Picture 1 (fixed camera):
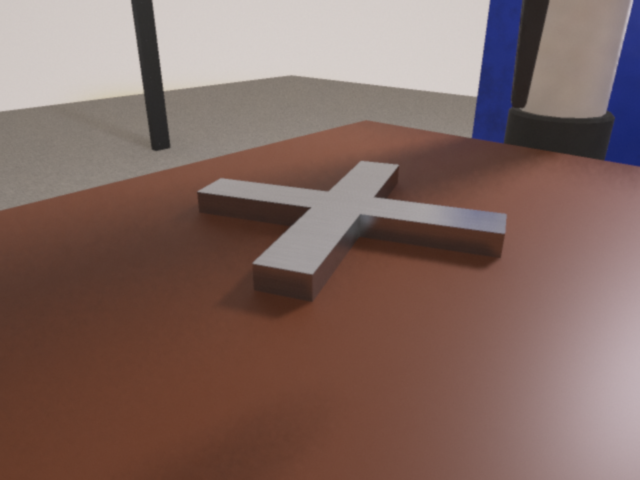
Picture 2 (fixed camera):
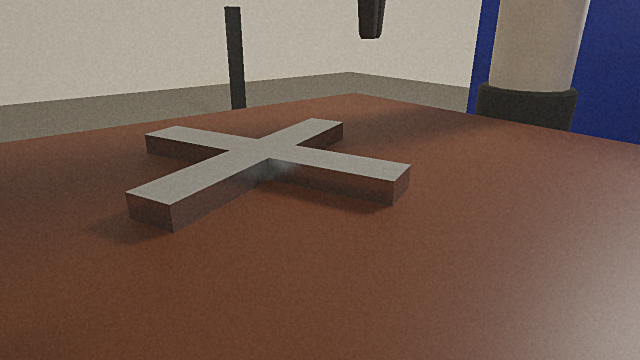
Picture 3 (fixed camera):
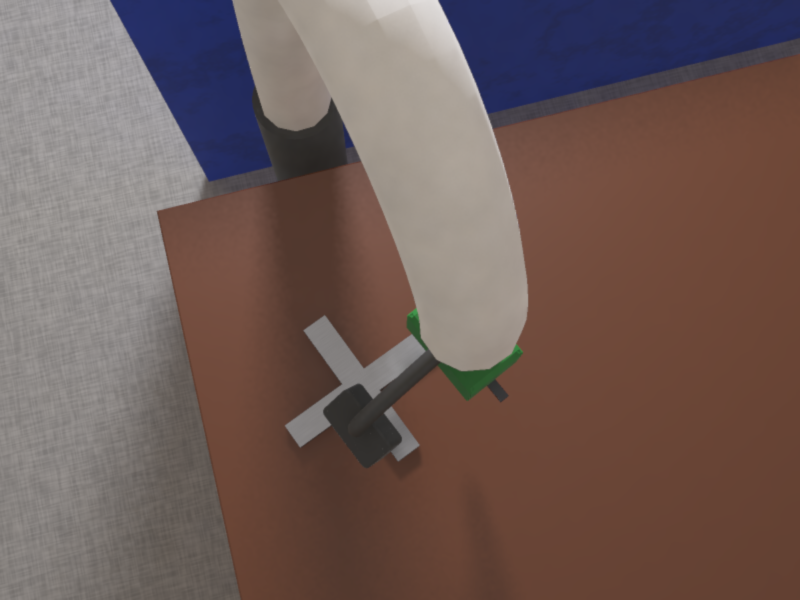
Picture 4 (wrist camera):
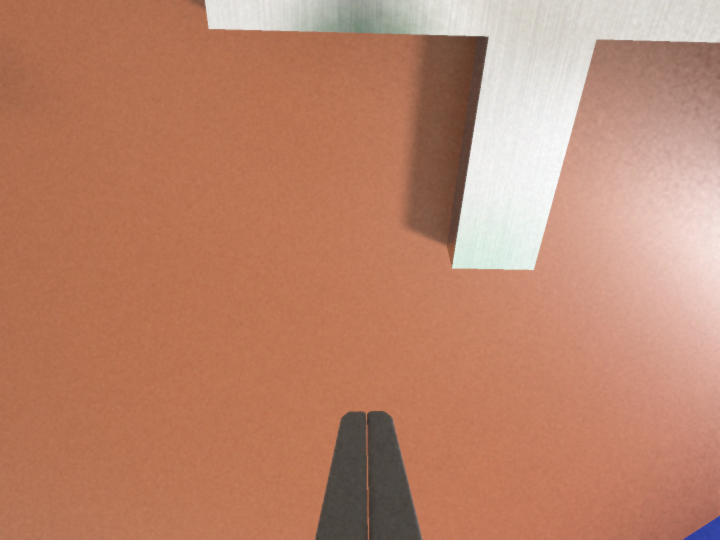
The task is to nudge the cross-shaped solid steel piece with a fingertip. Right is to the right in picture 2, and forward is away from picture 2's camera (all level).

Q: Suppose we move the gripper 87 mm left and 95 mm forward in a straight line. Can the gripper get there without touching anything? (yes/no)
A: yes
